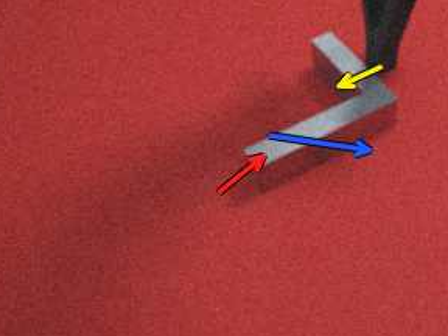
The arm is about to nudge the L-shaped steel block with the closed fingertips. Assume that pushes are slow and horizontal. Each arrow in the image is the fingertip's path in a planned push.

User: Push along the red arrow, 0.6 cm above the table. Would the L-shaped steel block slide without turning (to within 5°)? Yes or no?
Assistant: Yes
